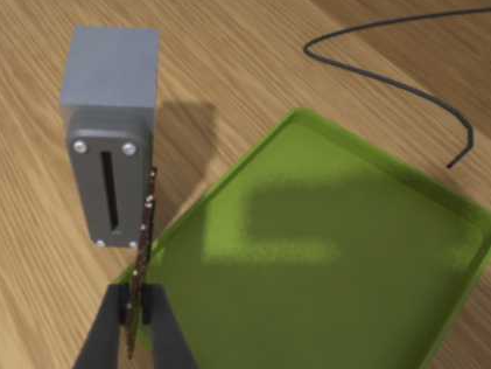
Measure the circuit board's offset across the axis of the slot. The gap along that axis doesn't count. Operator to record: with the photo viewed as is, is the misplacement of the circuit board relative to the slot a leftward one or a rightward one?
Rightward

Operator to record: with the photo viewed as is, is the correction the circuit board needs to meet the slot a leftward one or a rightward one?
Leftward

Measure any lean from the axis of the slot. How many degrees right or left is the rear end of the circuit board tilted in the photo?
5° left.

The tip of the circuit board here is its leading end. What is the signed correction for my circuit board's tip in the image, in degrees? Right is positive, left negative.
-5°

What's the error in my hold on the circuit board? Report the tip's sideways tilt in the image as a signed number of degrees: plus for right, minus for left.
5°
